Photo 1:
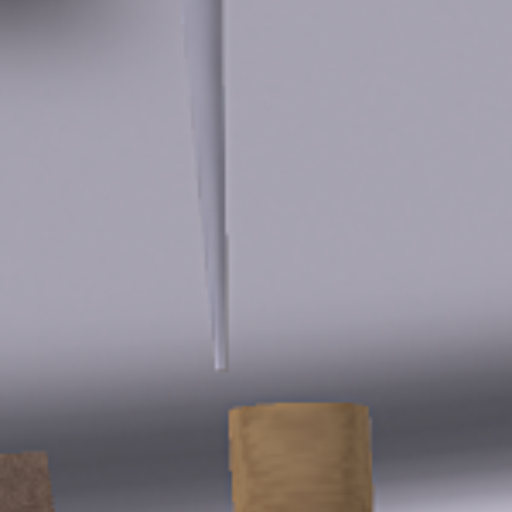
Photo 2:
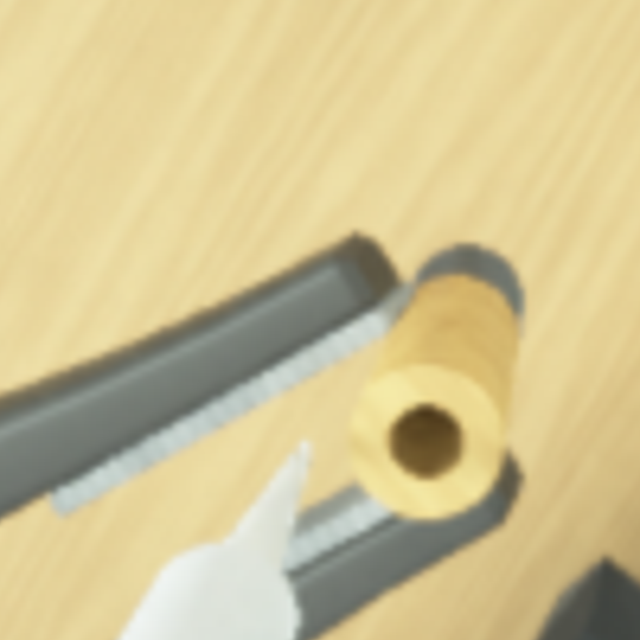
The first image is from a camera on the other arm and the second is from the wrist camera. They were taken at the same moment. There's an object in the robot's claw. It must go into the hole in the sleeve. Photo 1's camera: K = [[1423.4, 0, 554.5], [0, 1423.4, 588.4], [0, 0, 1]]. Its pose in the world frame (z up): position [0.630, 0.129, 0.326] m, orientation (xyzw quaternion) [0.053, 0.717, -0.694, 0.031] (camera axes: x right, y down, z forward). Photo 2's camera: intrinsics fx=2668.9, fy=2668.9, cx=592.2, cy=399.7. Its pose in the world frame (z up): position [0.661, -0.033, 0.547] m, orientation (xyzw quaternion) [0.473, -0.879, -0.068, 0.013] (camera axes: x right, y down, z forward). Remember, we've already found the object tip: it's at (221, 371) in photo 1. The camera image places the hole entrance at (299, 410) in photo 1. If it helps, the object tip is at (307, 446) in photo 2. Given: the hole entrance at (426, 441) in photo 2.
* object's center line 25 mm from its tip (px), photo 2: (270, 521)
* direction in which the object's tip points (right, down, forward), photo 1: [0.05, 1.00, 0.03]
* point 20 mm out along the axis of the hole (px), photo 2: (409, 498)
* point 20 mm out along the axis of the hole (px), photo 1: (287, 183)
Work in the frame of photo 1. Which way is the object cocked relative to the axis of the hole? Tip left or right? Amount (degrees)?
0 degrees
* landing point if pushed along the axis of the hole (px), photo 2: (310, 439)
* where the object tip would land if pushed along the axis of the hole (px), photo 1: (223, 403)
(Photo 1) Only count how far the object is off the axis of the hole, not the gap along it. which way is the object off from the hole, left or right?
left
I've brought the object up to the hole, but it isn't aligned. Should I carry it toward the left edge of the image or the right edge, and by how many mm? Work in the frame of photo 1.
The right edge, 6.3 mm
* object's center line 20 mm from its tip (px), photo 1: (208, 129)
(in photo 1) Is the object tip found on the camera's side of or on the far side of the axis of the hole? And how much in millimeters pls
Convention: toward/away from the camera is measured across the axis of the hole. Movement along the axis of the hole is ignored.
6.5 mm to the camera's side
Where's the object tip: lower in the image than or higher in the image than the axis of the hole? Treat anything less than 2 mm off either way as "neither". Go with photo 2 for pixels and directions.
neither
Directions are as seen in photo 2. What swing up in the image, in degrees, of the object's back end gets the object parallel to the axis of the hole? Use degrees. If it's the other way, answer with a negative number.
0
